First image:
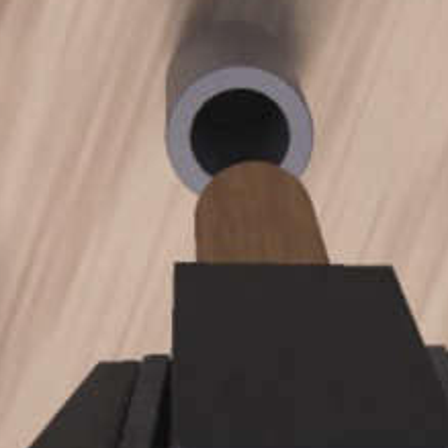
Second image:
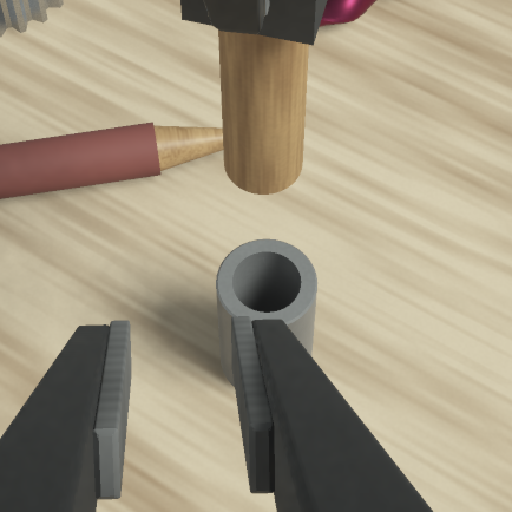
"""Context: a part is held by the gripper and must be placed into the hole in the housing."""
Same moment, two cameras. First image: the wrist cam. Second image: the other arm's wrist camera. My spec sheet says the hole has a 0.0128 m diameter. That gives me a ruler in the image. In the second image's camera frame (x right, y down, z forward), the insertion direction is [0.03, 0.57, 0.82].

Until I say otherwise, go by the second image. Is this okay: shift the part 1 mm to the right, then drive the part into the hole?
Yes. It's already straight, so go ahead.
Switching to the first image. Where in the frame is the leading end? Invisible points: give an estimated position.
[254, 218]
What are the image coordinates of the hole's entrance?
[240, 137]
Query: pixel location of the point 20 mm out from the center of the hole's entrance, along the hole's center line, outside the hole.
[247, 178]
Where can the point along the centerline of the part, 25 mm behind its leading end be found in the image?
[267, 296]
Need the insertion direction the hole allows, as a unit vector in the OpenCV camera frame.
[-0.10, -0.23, 0.97]
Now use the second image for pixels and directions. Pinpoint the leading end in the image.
[263, 164]
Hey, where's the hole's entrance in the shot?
[266, 281]
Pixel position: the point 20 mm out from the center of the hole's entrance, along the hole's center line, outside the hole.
[267, 225]
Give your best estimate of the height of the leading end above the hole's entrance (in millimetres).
38
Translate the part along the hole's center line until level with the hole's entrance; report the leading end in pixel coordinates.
[262, 281]
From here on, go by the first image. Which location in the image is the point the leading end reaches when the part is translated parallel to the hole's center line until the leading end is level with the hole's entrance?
[239, 131]
